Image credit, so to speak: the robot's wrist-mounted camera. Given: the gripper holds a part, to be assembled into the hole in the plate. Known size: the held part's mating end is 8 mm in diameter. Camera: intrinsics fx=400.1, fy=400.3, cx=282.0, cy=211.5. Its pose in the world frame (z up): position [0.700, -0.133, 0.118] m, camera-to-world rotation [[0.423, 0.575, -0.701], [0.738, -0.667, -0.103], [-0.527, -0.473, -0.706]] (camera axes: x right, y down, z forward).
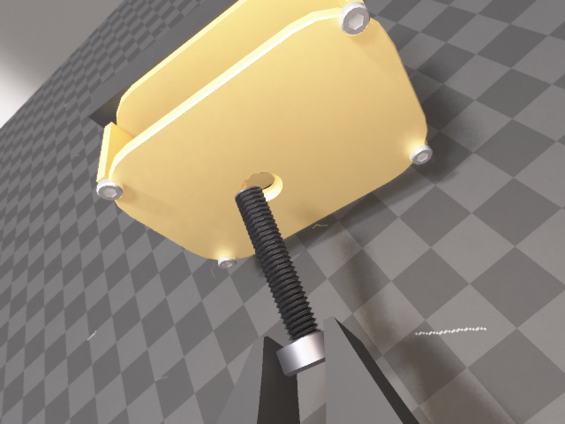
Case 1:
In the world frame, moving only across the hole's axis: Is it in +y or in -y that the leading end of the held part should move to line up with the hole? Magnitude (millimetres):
0.2 mm -y

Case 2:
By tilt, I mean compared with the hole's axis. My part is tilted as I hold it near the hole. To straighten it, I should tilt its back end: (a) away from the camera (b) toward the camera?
b

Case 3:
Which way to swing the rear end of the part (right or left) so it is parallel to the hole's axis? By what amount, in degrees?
9.6° left

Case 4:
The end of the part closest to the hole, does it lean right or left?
It leans left.

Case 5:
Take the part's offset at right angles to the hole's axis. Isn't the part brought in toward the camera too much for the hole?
Yes

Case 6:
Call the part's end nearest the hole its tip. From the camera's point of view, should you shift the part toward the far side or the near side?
The far side

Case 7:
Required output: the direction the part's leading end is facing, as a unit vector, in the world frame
[-0.90, 0.27, 0.35]

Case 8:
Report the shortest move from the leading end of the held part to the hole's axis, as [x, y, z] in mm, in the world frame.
[-0.1, -0.2, -9.5]

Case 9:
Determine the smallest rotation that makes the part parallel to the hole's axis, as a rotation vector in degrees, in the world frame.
[-6, -20, 0]

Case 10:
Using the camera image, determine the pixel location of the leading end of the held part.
(248, 193)

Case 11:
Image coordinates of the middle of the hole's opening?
(261, 187)

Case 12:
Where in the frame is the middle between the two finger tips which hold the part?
(308, 337)

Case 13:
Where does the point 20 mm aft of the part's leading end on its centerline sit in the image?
(275, 261)

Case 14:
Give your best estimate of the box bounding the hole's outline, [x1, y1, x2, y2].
[246, 176, 276, 198]

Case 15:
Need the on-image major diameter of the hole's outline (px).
31

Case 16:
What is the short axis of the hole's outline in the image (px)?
21

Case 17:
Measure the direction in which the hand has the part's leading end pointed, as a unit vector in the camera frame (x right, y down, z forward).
[-0.37, -0.86, 0.35]

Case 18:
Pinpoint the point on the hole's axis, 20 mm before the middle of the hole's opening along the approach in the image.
(273, 240)

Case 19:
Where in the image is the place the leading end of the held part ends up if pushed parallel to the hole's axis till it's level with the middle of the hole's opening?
(243, 169)

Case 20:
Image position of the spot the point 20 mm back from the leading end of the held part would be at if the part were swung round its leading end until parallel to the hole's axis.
(259, 254)
